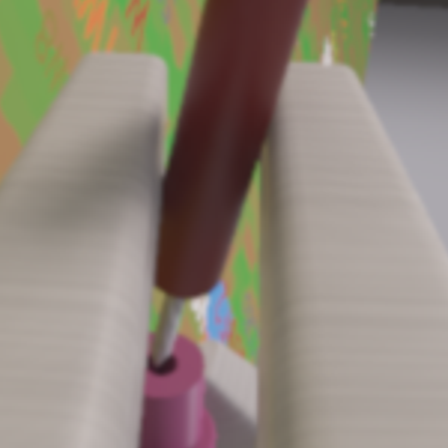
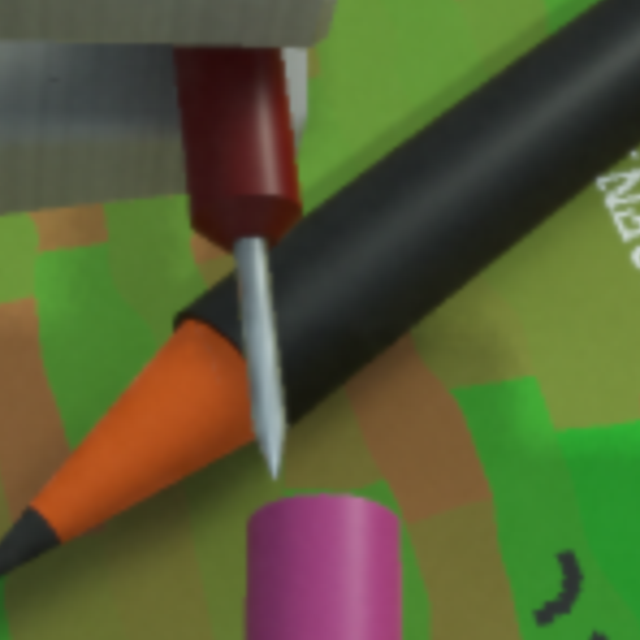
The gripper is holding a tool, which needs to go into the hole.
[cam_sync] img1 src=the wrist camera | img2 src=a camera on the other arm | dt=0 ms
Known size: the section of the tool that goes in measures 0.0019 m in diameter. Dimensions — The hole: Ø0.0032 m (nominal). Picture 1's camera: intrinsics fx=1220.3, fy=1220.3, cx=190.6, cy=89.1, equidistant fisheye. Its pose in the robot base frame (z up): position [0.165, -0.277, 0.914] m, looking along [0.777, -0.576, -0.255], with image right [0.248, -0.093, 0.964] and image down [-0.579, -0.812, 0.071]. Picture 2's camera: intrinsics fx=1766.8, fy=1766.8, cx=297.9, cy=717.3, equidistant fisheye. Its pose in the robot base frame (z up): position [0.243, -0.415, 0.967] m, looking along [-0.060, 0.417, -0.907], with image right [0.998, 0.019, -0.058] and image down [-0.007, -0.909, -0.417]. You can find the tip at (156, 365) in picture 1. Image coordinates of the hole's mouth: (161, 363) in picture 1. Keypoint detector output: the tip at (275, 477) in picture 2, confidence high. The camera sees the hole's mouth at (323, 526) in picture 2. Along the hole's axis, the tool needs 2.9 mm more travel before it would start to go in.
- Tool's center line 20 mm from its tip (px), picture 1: (191, 237)
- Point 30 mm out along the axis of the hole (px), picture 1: (166, 119)
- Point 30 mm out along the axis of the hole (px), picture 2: (326, 90)
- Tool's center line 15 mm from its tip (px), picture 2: (248, 232)
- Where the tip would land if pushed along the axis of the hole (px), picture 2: (274, 525)
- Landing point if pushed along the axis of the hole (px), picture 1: (155, 384)

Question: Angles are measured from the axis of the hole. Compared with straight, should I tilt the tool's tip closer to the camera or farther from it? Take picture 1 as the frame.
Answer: Closer to the camera.

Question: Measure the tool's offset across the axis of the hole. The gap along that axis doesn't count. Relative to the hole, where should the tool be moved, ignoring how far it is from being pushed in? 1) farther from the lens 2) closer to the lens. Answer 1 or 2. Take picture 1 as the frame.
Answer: 1

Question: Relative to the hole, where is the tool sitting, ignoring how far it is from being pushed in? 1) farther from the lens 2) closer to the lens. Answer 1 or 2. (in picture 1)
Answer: 2

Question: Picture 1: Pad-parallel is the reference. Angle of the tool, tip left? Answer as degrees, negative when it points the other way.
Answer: 8

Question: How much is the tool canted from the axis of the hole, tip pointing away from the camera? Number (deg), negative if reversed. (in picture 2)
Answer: 9

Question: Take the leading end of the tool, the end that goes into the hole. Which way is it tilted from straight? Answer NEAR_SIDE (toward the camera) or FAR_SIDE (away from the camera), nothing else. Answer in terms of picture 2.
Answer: FAR_SIDE
